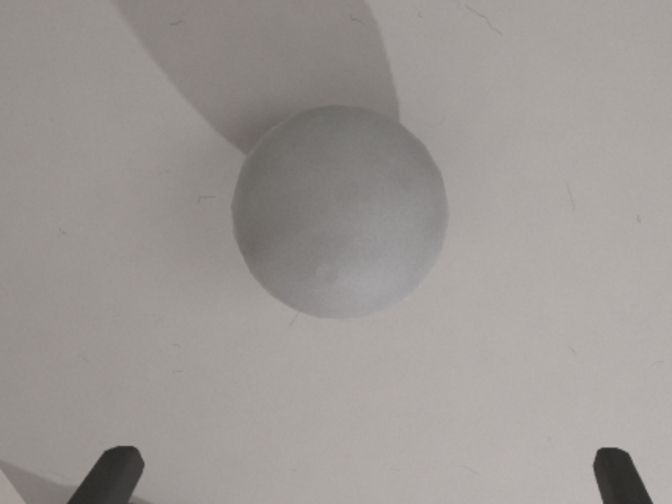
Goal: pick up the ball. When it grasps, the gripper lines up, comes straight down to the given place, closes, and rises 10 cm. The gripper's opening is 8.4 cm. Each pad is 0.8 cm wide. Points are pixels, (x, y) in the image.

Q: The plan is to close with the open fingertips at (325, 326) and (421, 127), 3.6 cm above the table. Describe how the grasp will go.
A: It's held firmly, and lifts cleanly.
